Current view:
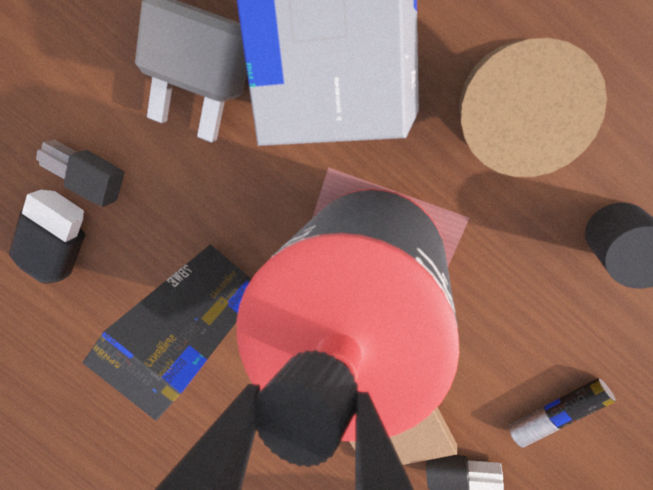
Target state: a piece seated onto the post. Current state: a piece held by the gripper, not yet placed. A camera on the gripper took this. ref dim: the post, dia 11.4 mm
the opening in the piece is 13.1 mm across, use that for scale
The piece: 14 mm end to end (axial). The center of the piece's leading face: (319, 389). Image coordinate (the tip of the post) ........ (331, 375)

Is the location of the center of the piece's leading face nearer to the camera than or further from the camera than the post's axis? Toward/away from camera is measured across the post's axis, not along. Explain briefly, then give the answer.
Leading end at (319, 389), post at (331, 375)
Gap along the axis ≈ 2.9 mm
Pushed straight on, it lands at (322, 381)
Its miss has a component of 9.3 px further from the camera
Scale that way ≈ 3.76 px/mm
Offset = 9.3 / 3.76 = 2.5 mm
Answer: Further
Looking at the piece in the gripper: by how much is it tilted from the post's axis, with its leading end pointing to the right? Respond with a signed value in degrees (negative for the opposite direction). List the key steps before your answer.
Leading end at (319, 389)
10 mm back along its center line: (301, 414)
If it were straight, that would be at (309, 416)
The difference has a component of 7.7 px to the left
At about 4.9 px/mm, that's 7.7 / 4.9 = 1.6 mm
Its tail end leans asin(1.6 / 10) = 9° that way, so its leading end points to the right
Answer: 9
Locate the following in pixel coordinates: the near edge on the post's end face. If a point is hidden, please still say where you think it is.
(339, 355)
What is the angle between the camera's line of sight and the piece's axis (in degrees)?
38
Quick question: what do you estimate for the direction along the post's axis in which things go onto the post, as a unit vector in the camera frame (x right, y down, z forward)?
[0.20, -0.27, 0.94]
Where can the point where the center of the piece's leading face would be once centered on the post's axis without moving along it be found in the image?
(329, 382)
